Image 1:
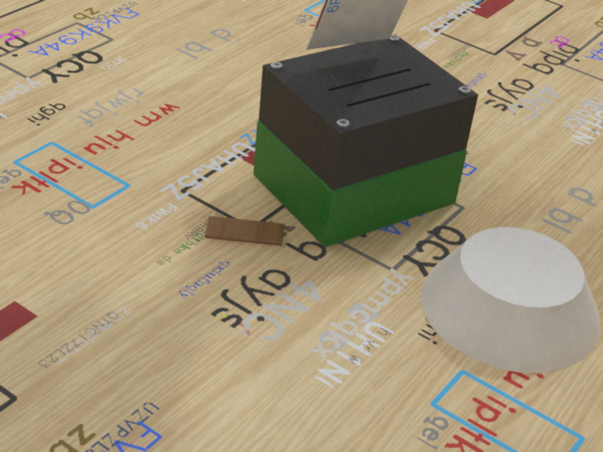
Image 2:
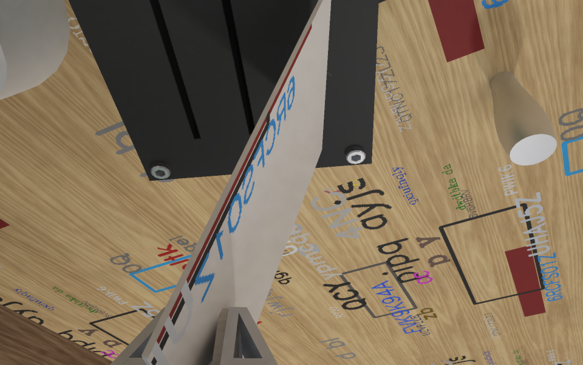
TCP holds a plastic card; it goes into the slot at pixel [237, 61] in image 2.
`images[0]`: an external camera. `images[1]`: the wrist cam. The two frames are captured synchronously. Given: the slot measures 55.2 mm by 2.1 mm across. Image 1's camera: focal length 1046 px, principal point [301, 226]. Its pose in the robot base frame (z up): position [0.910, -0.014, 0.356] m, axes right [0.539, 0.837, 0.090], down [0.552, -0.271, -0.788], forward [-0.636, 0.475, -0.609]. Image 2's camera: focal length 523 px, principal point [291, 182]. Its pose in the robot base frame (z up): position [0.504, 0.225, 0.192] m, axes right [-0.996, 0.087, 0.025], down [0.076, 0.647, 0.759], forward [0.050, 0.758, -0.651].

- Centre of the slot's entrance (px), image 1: [370, 79]
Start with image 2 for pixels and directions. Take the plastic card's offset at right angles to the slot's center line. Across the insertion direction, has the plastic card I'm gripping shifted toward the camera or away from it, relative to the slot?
It has shifted toward the camera.
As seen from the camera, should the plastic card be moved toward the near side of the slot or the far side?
far
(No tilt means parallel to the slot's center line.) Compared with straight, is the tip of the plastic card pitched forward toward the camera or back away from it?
The tip is pitched forward toward the camera.
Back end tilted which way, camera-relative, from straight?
Away from the camera.
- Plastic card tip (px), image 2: [324, 77]
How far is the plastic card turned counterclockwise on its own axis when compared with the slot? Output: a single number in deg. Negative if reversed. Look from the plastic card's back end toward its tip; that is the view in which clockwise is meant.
-5
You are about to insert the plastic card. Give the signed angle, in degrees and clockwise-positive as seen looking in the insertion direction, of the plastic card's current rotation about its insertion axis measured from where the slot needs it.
+5°
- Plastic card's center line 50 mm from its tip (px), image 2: [258, 235]
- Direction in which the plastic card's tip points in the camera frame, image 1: [-0.27, 0.57, 0.78]
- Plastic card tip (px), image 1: [348, 43]
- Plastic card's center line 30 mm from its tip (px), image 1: [365, 4]
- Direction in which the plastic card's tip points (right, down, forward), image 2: [0.30, -0.75, 0.59]
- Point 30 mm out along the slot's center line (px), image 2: [232, 139]
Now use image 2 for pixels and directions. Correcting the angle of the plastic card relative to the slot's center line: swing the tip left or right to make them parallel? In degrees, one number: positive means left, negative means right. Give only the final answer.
19
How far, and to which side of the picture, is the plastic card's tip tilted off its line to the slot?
19° to the right
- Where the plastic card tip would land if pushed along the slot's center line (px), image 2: [322, 53]
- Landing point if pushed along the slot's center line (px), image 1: [346, 60]
